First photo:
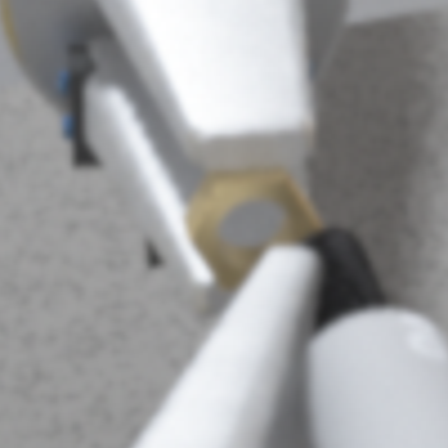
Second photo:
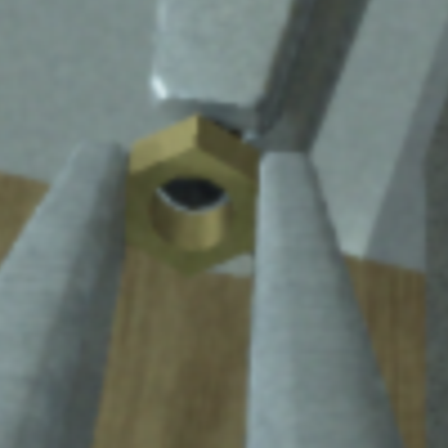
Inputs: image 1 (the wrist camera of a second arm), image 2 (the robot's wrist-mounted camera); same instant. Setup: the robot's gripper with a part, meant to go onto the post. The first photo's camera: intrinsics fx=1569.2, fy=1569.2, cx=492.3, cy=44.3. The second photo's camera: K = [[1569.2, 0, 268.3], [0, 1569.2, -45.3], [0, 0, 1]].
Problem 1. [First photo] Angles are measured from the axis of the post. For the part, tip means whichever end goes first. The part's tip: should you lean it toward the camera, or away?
away

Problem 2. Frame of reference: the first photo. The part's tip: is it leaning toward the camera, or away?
toward

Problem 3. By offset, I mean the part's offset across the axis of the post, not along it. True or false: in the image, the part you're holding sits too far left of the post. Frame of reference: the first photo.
True
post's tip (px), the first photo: (327, 258)
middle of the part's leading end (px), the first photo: (255, 235)
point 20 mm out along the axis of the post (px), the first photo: (295, 173)
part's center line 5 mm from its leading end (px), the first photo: (249, 218)
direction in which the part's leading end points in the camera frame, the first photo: [0.26, 0.26, -0.93]
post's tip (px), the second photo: (191, 179)
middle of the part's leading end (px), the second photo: (195, 177)
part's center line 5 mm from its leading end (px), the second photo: (192, 203)
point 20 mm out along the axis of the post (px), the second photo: (153, 278)
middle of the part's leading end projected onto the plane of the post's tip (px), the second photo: (212, 132)
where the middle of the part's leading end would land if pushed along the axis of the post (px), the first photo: (269, 282)
